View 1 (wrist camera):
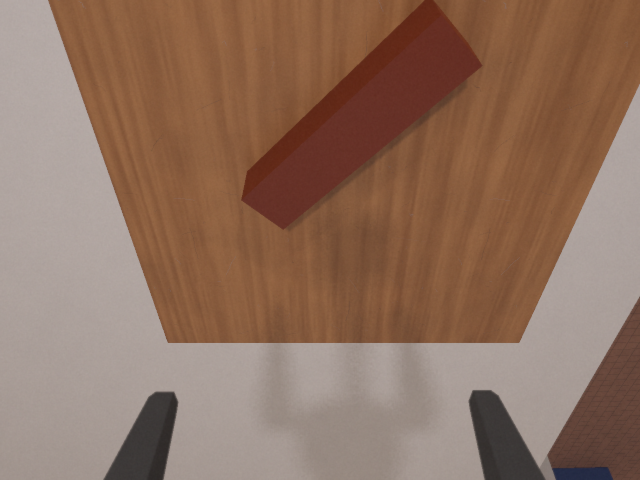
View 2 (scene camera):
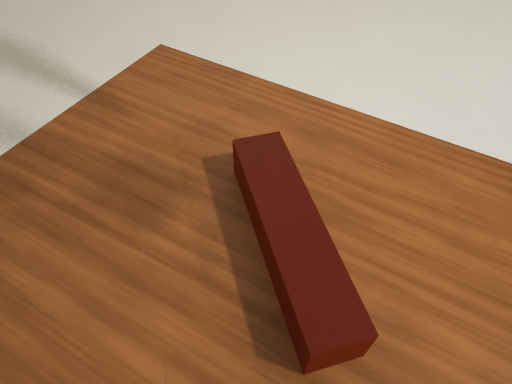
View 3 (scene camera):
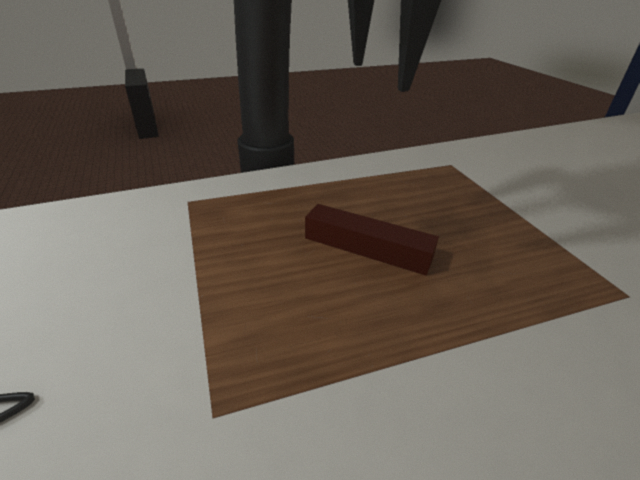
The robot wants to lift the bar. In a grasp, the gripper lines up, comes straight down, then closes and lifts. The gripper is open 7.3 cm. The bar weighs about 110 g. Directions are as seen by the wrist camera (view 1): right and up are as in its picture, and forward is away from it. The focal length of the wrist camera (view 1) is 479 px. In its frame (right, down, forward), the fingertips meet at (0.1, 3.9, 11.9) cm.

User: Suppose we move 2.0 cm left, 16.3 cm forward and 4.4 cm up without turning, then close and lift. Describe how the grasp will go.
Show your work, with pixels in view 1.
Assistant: Open fingertips: (224, 231) and (348, 231)
Their height above the table: 3.1 cm
Way in: clear.
Between the pads: nothing. They close 0.2 cm short of it.
Answer: The fingers miss it, and close on air.

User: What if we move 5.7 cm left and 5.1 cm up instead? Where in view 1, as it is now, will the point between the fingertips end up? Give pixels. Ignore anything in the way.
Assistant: (92, 192)

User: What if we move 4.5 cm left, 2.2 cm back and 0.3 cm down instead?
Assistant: (100, 447)

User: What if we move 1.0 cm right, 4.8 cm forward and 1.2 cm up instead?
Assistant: (350, 315)

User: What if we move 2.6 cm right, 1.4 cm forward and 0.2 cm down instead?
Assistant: (417, 386)
